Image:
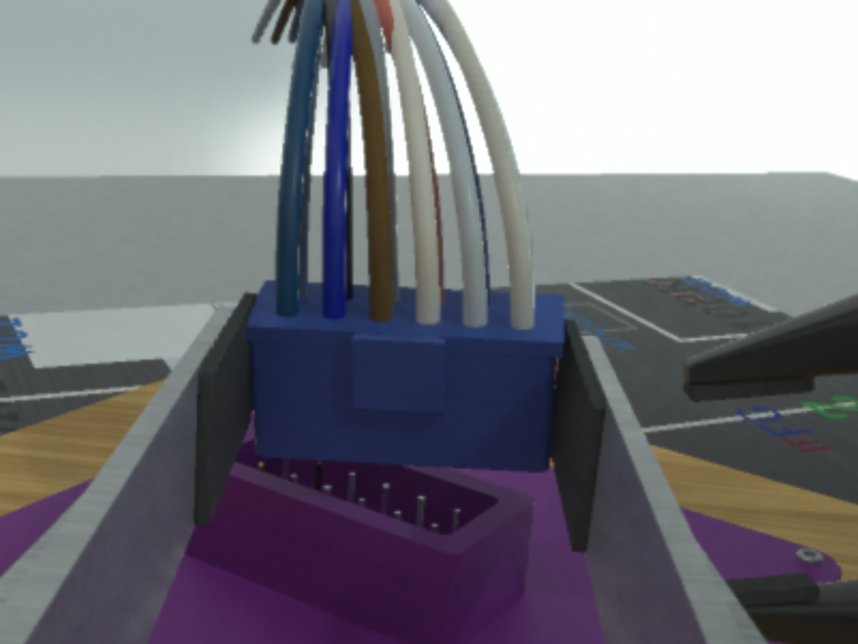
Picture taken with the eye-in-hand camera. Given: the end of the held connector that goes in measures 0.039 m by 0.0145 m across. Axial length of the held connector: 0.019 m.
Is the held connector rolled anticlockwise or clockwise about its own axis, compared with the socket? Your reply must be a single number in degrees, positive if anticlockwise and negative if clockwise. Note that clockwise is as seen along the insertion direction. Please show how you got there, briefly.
Across its leading end, its midline runs from (265, 430) to (550, 446)
Matched to the socket, that would run from (294, 401) to (533, 480)
So it's rolled about 27° anticlockwise
Answer: 27
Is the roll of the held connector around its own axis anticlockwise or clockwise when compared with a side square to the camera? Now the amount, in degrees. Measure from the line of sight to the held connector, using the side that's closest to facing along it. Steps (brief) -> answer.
Across its leading end, its midline runs from (265, 430) to (550, 446)
Square to the camera, that would run from (262, 439) to (550, 437)
So it's rolled about 7° clockwise
Answer: clockwise, 7°
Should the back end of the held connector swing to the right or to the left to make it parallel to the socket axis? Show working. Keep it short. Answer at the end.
Leading end at (407, 438)
10 mm back along its center line: (407, 373)
If it were straight, that would be at (412, 369)
The difference has a component of 5.3 px to the left
At about 7.53 px/mm, that's 5.3 / 7.53 = 0.7 mm
Its back end leans asin(0.7 / 10) = 4° that way, so its leading end points to the right
Answer: right
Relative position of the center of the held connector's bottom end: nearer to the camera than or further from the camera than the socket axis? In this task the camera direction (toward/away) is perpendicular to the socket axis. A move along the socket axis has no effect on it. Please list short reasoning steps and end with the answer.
Leading end at (407, 438), socket at (357, 476)
Gap along the axis ≈ 8.4 mm
Pushed straight in, it lands at (403, 495)
Its miss has a component of 15.3 px nearer to the camera
Scale that way ≈ 3.04 px/mm
Offset = 15.3 / 3.04 = 5.0 mm
Answer: nearer
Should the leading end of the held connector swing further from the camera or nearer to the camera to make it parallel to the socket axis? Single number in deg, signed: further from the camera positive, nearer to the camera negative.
-7
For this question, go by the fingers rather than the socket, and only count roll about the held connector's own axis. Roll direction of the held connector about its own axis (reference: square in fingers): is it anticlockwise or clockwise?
clockwise
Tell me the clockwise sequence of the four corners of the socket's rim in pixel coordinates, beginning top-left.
(216, 455), (281, 426), (503, 499), (447, 537)
